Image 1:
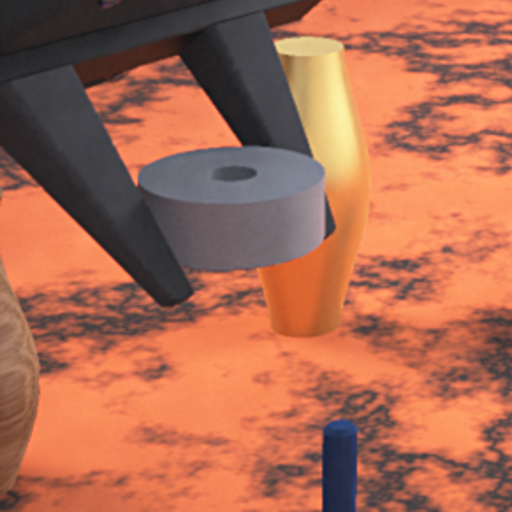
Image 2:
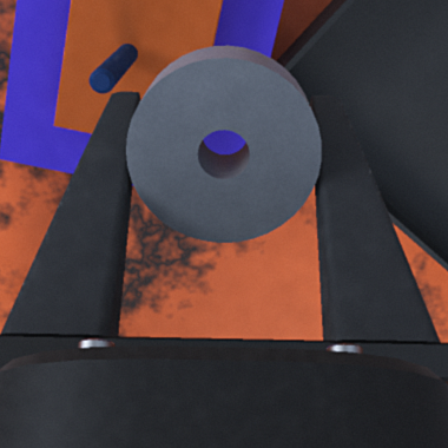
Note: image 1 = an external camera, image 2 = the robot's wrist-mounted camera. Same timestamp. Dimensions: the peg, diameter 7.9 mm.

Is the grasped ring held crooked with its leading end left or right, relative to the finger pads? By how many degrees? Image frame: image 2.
right, 1°
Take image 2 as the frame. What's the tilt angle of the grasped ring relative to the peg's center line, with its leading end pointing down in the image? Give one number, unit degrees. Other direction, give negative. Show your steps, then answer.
Leading end at [225, 132]
10 mm back along its center line: [224, 147]
If it were straight, that would be at [224, 147]
The difference has a component of 0.3 px down in the image
At about 4.85 px/mm, that's 0.3 / 4.85 = 0.1 mm
Its back end leans asin(0.1 / 10) = 1° that way, so its leading end points up in the image
=> -1
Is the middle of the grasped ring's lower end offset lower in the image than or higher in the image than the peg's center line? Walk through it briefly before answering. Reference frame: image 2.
Leading end at [225, 132], peg at [101, 82]
Gap along the axis ≈ 58.6 mm
Pushed straight on, it lands at [226, 76]
Its miss has a component of 5.7 px up in the image
Scale that way ≈ 3.24 px/mm
Offset = 5.7 / 3.24 = 1.8 mm
=> higher
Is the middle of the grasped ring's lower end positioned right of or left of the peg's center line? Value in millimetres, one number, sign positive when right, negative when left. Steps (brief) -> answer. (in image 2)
Leading end at [225, 132], peg at [101, 82]
Gap along the axis ≈ 58.6 mm
Pushed straight on, it lands at [226, 76]
Its miss has a component of 125.1 px right
Scale that way ≈ 3.3 px/mm
Offset = 125.1 / 3.3 = 37.9 mm
=> 37.9
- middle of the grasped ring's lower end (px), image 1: [232, 238]
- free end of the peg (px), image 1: [340, 424]
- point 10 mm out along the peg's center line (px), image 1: [340, 384]
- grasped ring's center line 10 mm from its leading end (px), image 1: [232, 192]
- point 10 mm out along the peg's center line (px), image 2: [94, 89]
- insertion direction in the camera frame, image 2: [0.00, -0.29, 0.96]
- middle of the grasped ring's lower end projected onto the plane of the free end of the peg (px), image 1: [232, 494]
